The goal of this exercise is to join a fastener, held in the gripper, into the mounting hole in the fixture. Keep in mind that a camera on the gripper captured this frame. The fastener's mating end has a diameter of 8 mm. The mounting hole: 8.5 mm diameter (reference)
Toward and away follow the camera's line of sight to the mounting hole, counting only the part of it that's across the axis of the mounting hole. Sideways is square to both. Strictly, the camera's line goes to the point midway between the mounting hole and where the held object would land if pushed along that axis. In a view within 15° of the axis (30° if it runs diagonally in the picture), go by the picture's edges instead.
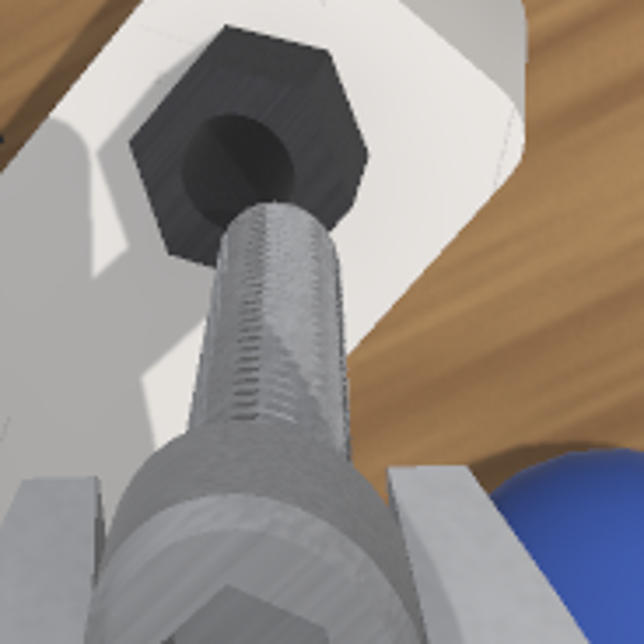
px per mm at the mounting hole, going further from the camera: 13.1
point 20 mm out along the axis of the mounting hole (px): (172, 286)
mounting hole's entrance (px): (237, 173)
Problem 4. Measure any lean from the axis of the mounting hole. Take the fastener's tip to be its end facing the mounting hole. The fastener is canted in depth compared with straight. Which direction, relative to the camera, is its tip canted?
Away from the camera
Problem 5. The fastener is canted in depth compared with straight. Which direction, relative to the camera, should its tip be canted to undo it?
Toward the camera
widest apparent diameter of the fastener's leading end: 126 px
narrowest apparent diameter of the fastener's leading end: 113 px
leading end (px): (279, 261)
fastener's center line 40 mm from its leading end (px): (257, 611)
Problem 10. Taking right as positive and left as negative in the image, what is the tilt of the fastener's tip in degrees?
-6°
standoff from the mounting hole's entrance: 9.1 mm
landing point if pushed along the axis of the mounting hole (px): (300, 211)
